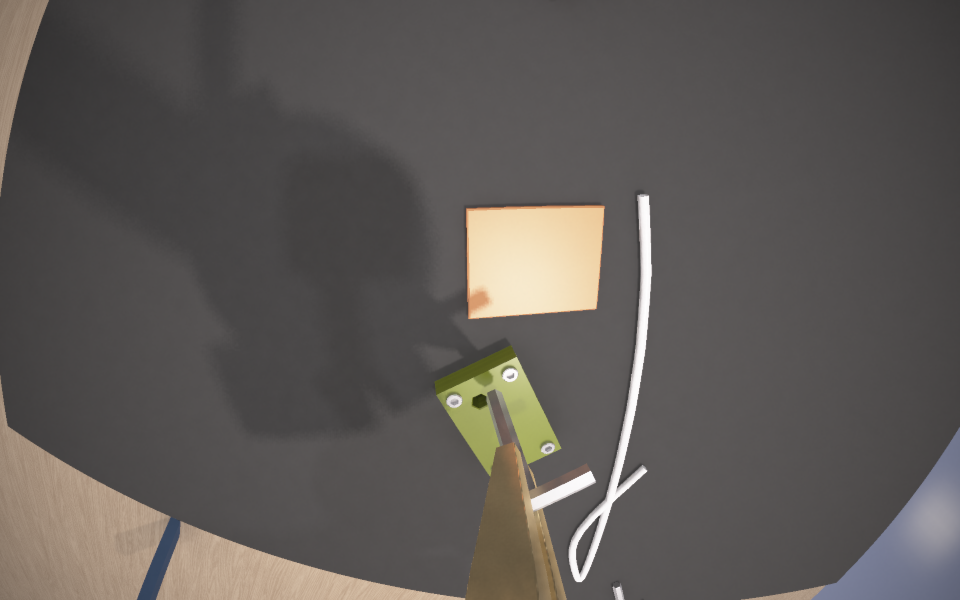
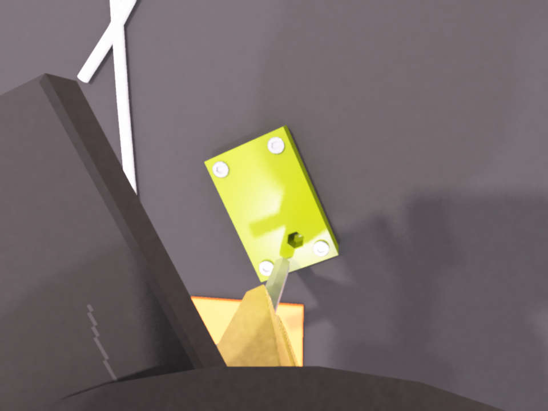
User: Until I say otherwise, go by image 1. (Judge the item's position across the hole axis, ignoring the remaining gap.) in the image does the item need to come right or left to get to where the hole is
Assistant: left
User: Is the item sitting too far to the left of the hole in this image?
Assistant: No
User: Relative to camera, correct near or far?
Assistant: Far
